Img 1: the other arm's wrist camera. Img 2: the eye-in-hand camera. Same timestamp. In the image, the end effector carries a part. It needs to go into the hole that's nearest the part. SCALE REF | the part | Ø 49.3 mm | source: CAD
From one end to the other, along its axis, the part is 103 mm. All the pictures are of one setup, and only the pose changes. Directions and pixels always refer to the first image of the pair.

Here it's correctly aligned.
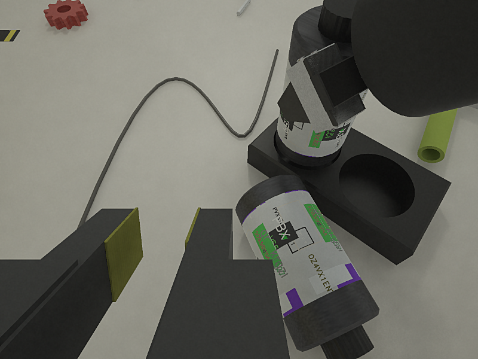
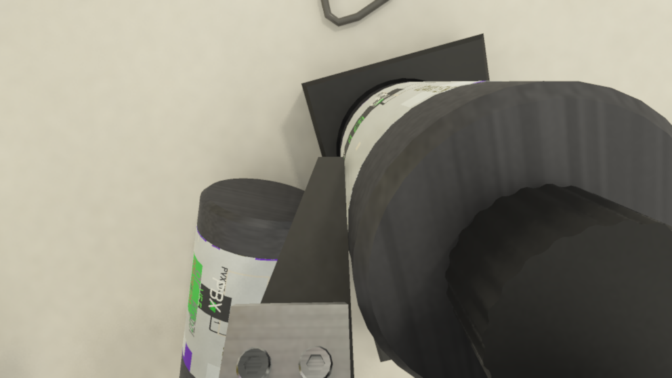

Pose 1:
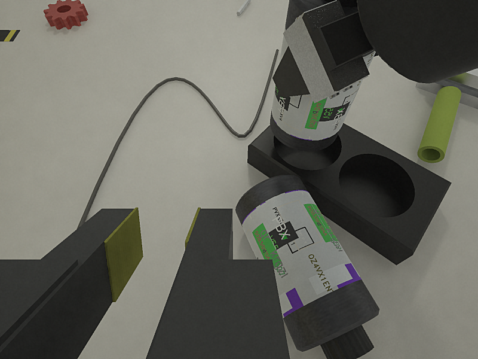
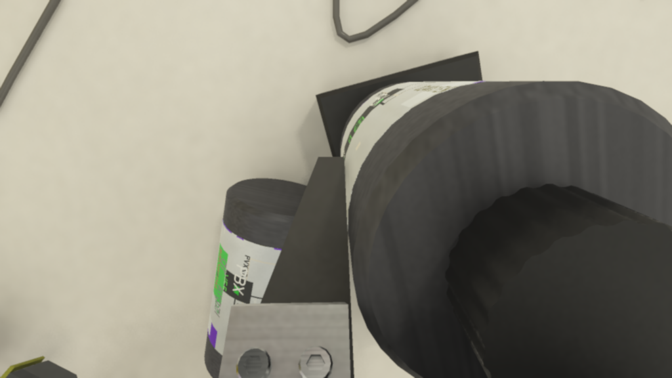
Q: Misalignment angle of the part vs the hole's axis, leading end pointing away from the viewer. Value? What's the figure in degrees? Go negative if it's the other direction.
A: -1.6

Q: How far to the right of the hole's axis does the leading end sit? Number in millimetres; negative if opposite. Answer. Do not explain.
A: -6.0

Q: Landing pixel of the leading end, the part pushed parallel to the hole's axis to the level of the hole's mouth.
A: [299, 140]
